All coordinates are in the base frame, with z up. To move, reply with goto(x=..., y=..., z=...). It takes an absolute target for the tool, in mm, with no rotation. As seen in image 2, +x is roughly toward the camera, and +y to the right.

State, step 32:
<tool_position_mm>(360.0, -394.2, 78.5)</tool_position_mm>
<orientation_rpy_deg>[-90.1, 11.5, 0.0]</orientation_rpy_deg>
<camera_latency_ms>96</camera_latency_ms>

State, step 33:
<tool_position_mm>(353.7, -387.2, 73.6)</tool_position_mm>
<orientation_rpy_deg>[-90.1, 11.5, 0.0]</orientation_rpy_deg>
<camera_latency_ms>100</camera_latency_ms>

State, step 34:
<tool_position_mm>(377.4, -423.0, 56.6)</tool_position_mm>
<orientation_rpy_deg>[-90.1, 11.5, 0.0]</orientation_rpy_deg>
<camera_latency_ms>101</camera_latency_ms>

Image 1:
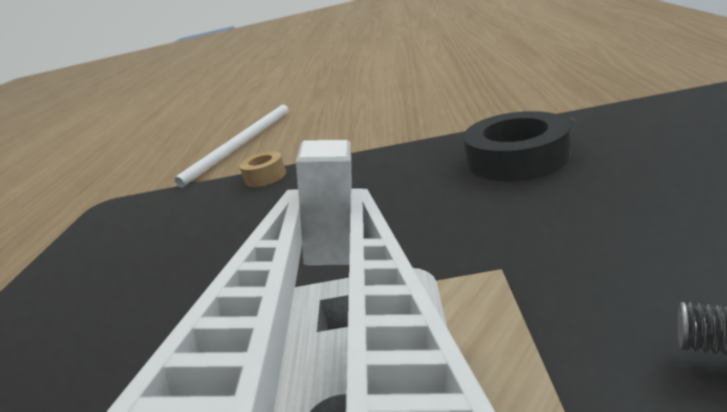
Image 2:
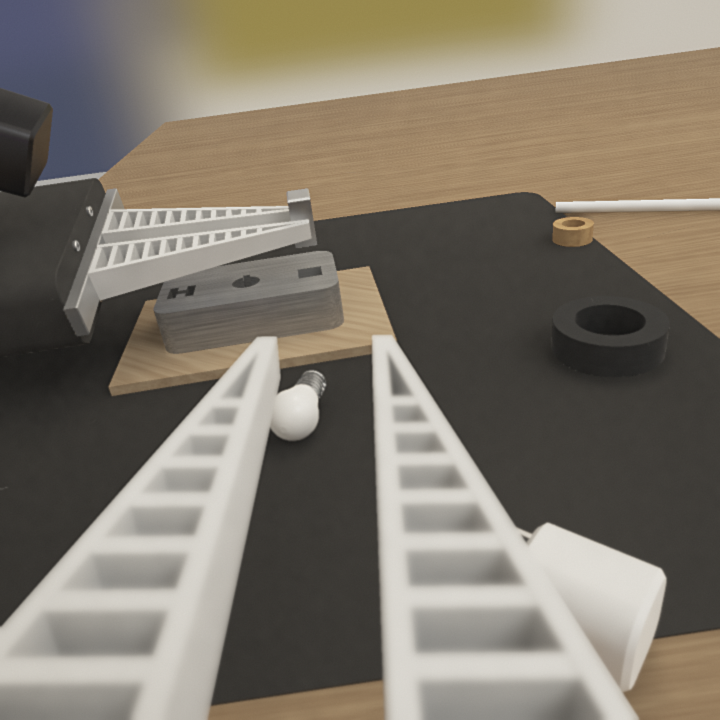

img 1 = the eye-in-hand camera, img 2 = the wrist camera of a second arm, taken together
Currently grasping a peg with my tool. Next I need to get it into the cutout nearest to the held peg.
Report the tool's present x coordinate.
377.4
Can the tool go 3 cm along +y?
goto(x=377.4, y=-393.0, z=56.6)
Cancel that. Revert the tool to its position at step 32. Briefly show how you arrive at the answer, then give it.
Now at (377.4, -423.0, 56.6)
Move by (-17.4, 28.8, 21.9)
x: 377.4 - 17.4 = 360.0
y: -423.0 + 28.8 = -394.2
z: 56.6 + 21.9 = 78.5
Answer: goto(x=360.0, y=-394.2, z=78.5)
